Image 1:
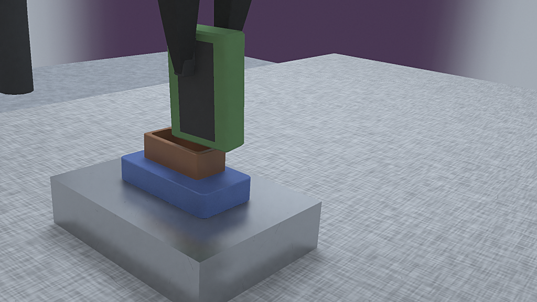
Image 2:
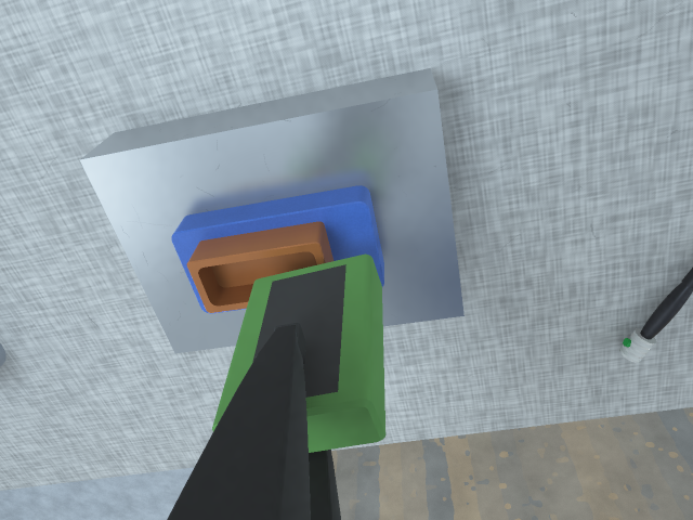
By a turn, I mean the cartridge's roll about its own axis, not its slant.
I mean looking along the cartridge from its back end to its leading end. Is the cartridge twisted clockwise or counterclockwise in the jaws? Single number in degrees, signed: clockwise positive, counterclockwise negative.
-5
